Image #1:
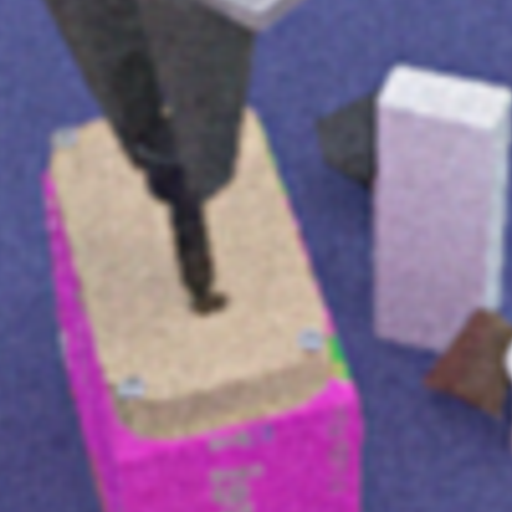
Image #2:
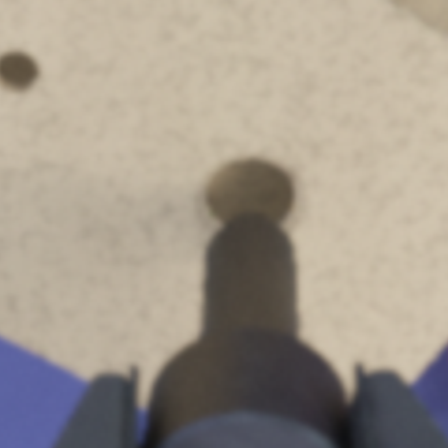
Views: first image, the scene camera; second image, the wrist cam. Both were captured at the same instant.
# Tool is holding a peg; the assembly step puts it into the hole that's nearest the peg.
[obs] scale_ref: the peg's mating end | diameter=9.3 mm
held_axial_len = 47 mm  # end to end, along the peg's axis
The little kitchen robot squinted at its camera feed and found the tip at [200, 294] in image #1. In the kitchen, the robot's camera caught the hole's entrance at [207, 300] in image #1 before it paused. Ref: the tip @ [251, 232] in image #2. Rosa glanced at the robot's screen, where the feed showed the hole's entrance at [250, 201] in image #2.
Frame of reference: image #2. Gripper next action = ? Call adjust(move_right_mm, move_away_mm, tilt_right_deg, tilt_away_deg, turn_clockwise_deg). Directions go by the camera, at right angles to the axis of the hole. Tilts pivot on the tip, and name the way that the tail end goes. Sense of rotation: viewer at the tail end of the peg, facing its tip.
adjust(0.2, -1.7, 2, 5, 0)
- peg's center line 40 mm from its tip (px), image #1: [178, 162]
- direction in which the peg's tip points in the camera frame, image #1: [0.10, 0.72, 0.69]
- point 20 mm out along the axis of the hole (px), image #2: [259, 312]
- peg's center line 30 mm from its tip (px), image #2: [248, 390]
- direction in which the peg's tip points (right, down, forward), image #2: [0.04, -0.43, 0.90]
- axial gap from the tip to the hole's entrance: 0.003 m
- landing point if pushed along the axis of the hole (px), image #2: [249, 215]
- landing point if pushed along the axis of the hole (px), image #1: [202, 304]
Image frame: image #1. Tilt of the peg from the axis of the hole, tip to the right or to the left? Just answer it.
left
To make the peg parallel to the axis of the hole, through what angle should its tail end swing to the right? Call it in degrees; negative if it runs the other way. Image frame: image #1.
-2
